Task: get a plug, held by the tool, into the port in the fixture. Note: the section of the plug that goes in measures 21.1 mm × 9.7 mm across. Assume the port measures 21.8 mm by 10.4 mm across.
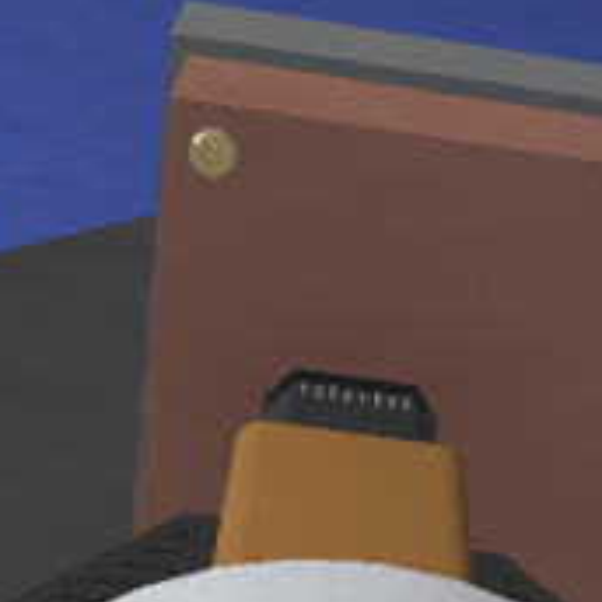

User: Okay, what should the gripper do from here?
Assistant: It's lined up and straight, so guide it straight in.
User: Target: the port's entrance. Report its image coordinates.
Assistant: [350, 415]
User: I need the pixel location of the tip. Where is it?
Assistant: [350, 425]
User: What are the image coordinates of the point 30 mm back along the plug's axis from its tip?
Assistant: [344, 534]
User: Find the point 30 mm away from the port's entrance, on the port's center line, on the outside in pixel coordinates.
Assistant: [346, 522]
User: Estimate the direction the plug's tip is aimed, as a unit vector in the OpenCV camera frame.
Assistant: [-0.01, -0.53, 0.85]
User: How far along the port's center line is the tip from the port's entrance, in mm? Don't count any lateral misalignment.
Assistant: 2.9 mm
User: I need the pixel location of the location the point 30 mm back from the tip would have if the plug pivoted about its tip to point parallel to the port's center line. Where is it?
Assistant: [345, 535]
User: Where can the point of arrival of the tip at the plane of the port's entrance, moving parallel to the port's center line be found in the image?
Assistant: [350, 416]
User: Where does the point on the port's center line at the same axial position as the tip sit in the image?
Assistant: [350, 424]
